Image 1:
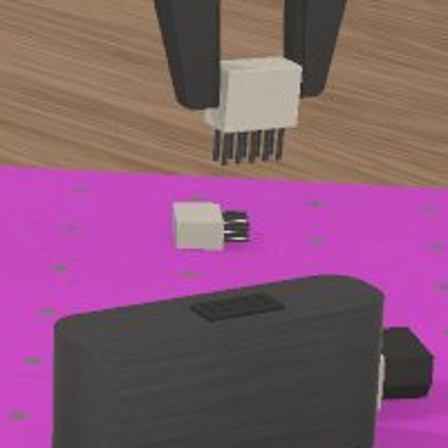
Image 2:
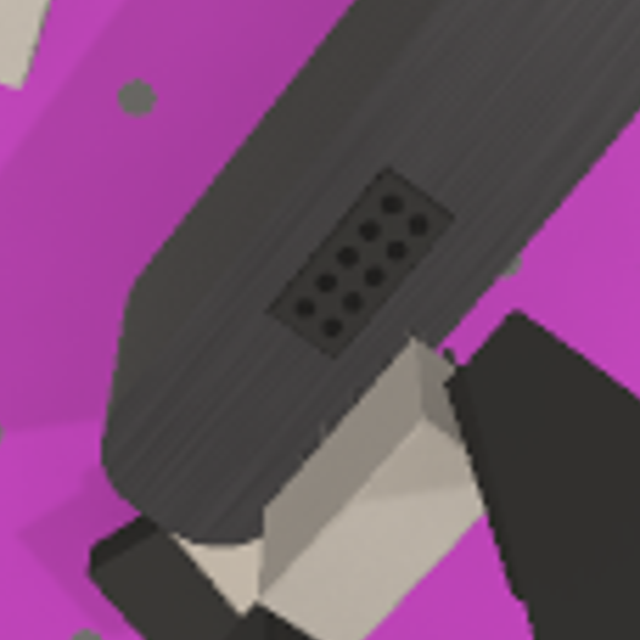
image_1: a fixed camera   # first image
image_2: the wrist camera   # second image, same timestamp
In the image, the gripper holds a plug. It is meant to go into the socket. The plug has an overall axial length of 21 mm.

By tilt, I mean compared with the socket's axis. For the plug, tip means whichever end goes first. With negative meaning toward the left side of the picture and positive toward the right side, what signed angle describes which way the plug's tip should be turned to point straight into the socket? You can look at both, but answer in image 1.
+3°
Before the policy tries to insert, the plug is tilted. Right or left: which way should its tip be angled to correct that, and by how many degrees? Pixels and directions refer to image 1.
Right, 3 degrees
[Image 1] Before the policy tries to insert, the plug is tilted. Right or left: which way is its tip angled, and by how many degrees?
Left, 3 degrees
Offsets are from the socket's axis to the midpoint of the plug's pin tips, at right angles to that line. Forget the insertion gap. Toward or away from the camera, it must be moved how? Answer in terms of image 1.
Away from the camera
